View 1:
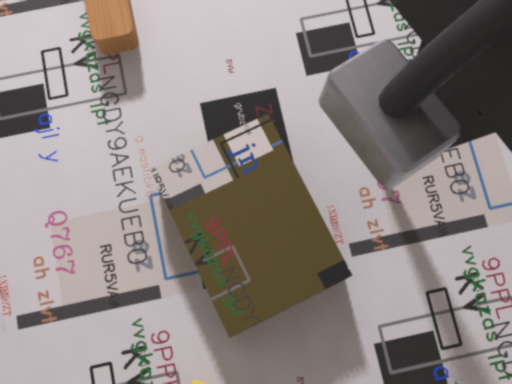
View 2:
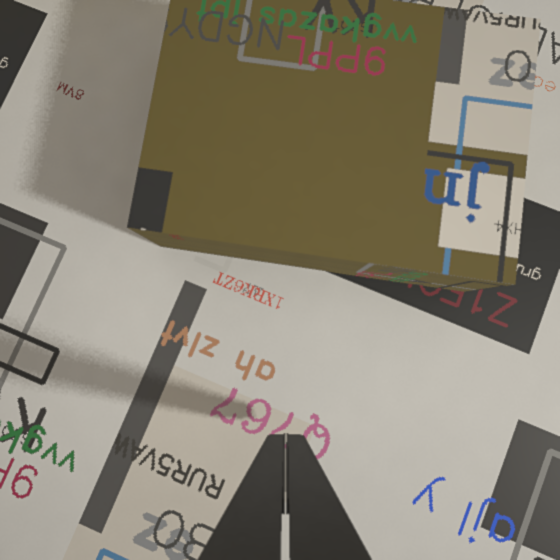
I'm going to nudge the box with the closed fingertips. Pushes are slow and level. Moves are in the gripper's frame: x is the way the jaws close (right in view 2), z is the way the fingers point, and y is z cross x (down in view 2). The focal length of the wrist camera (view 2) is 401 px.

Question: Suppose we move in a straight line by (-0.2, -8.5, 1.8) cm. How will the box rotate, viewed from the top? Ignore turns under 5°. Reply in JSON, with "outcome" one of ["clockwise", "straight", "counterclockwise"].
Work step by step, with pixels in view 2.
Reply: The push goes from (285, 439) to (282, 169).
In view 2, it goes mostly up.
The center of mass is at (331, 144). Projected to the push's height, it's at (329, 151).
The push's line passes left of the center of mass.
Pushing up, left of the center of mass, turns it clockwise.
Answer: {"outcome": "clockwise"}
